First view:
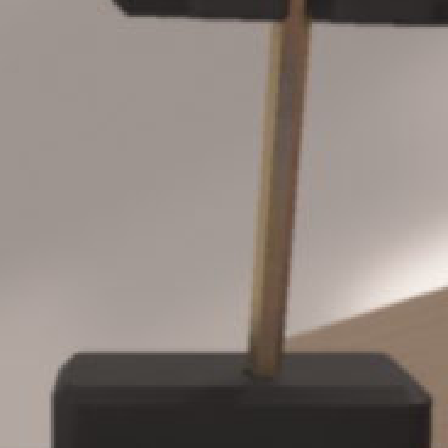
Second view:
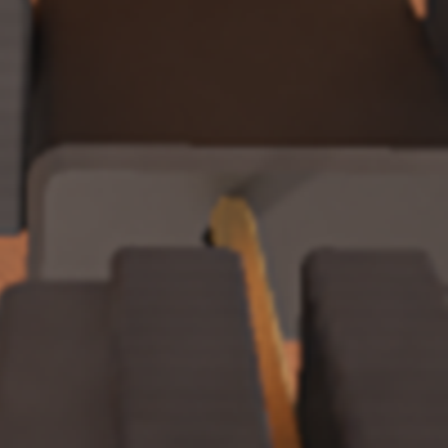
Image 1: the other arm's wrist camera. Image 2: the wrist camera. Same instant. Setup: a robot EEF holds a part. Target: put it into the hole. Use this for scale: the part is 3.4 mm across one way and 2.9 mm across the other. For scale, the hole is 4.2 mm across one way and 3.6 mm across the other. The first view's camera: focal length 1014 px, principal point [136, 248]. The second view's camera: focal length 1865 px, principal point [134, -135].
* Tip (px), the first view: [263, 372]
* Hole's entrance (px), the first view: [261, 371]
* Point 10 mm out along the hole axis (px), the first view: [262, 269]
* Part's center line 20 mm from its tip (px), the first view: [279, 168]
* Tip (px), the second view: [231, 216]
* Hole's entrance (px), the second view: [229, 238]
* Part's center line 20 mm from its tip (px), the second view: [250, 317]
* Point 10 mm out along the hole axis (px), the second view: [241, 312]
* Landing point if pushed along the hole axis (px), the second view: [230, 213]
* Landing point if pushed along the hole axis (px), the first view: [263, 376]

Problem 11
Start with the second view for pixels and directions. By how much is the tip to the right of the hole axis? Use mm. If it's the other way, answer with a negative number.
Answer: +0.4

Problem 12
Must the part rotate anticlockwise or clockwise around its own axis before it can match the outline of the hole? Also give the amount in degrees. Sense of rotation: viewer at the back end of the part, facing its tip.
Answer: Can't tell exactly from this view: probably between 1.0° anticlockwise and 29.0° anticlockwise. I'd look again from closer, or from another side.

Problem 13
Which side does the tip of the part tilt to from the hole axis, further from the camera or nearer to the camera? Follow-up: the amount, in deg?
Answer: Further, 11.7°

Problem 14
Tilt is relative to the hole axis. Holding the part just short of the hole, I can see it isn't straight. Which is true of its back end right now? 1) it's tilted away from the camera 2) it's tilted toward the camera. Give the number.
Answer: 2

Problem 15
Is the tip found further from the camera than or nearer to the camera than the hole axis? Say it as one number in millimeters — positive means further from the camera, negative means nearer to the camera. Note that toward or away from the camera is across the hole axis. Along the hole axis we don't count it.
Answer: -2.2

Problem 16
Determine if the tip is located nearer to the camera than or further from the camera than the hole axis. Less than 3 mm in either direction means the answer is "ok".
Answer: ok
